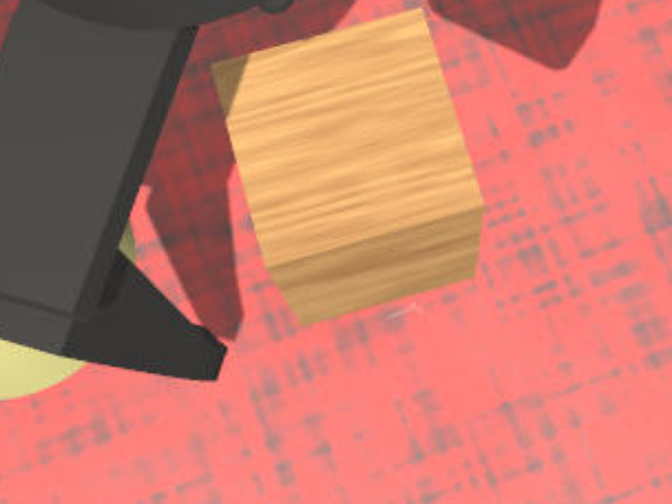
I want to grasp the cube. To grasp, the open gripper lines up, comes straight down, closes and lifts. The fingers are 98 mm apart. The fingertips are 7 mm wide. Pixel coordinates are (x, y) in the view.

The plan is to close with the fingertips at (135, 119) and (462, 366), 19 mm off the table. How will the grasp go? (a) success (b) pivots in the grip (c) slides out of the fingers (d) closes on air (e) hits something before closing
c
